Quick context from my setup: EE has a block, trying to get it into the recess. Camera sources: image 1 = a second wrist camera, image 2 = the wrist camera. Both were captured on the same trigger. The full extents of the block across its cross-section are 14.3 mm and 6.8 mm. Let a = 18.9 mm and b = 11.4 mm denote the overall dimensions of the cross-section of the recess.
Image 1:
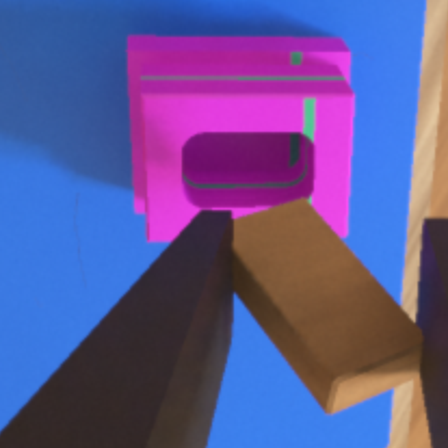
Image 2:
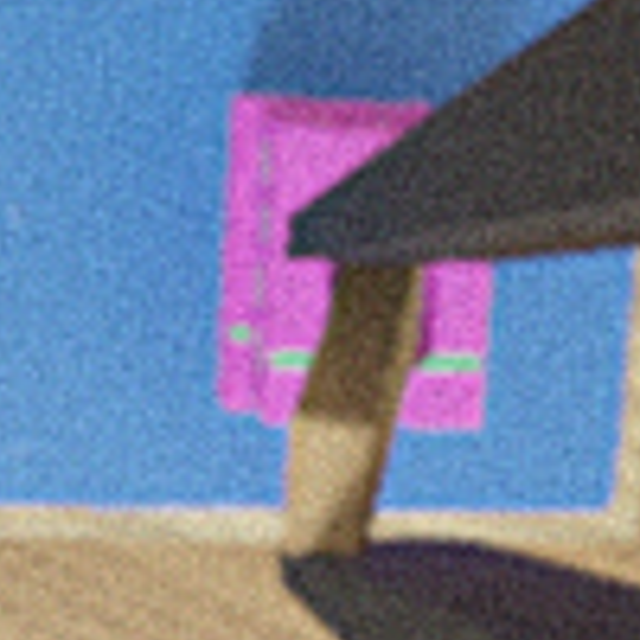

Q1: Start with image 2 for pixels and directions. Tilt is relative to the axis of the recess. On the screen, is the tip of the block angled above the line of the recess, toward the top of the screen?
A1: Yes

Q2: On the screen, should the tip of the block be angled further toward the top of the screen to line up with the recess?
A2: No

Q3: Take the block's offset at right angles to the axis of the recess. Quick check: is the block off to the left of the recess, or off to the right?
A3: It's off to the left.

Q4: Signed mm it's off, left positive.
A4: 2.7 mm

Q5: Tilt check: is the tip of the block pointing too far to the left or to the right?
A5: right
